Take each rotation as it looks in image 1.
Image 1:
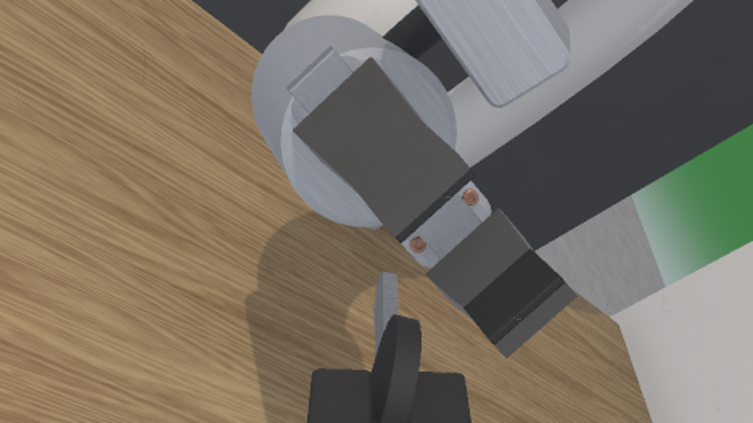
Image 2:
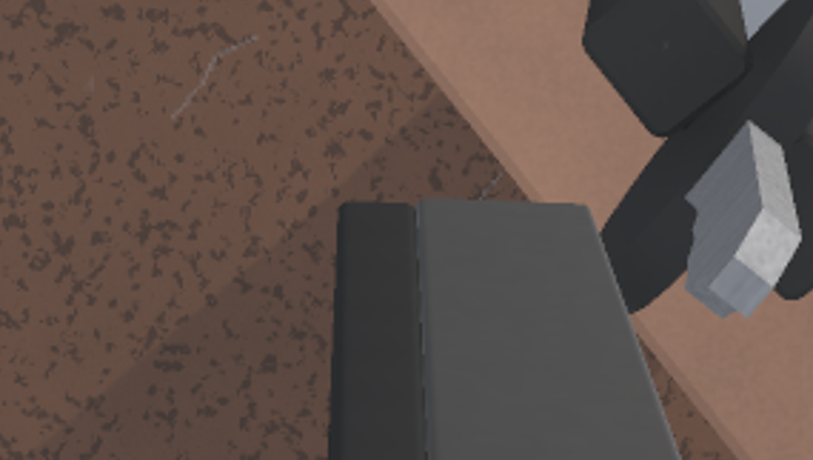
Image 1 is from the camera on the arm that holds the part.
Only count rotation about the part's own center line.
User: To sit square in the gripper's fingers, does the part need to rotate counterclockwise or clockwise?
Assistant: Counterclockwise
